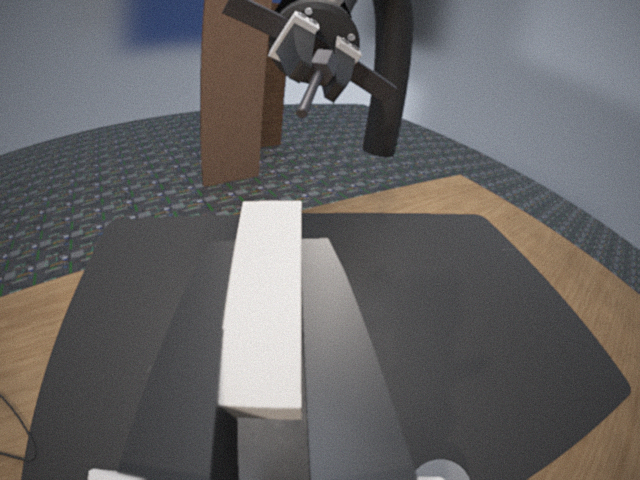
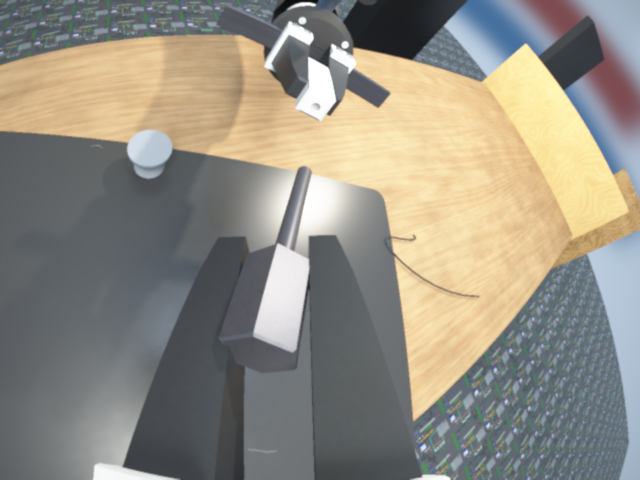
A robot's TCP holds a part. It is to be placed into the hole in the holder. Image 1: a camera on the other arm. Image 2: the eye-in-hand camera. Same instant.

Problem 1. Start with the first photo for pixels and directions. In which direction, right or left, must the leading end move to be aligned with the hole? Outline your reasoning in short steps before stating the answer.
Leading end at (301, 113), hole at (273, 215)
Gap along the axis ≈ 56.5 mm
Pushed straight in, it lands at (299, 212)
Its miss has a component of 25.8 px right
Scale that way ≈ 3.83 px/mm
Offset = 25.8 / 3.83 = 6.7 mm
Answer: left
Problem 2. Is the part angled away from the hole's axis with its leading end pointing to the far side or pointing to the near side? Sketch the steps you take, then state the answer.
Leading end at (301, 113)
50 mm back along its center line: (320, 69)
If it were straight, that would be at (302, 72)
The difference has a component of 5.4 px to the near side
At about 1.73 px/mm, that's 5.4 / 1.73 = 3.1 mm
Its rear end leans asin(3.1 / 50) = 4° that way, so its leading end points to the far side
Answer: far side
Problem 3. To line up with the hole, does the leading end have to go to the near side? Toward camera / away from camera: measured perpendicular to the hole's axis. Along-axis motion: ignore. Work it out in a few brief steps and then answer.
The first photo: leading end at (301, 113), hole at (273, 215)
The second photo: leading end at (304, 171), hole at (315, 107)
Let g be the gap along the axis, d the offset away from the first photo's camera, and s the offset to the right in the first photo
s ≈ 6.7 mm
In the first photo it looks 41.5 mm out along the axis: 0.71 g - 0.7 d + 0.04 s = 41.5
In the second photo it looks 20.6 mm out along the axis: 0.44 g + 0.77 d - 0.47 s = 20.6
Solving: g = 56.6 mm, d = -1.5 mm
Answer: no
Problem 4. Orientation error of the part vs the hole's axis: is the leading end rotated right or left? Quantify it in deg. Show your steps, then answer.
Leading end at (301, 113)
50 mm back along its center line: (320, 69)
If it were straight, that would be at (302, 72)
The difference has a component of 17.8 px right
At about 1.92 px/mm, that's 17.8 / 1.92 = 9.3 mm
Its rear end leans asin(9.3 / 50) = 11° that way, so its leading end points left
Answer: left, 11 degrees
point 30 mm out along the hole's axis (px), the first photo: (280, 152)
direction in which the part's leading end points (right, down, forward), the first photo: [-0.17, 0.79, -0.59]
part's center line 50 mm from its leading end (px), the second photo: (273, 294)
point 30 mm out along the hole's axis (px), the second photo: (317, 140)
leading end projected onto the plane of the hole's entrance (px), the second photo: (304, 98)
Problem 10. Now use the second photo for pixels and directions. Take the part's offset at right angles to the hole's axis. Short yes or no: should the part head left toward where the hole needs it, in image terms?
No
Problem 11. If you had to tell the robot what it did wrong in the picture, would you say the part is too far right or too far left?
I'd say it's too far left.
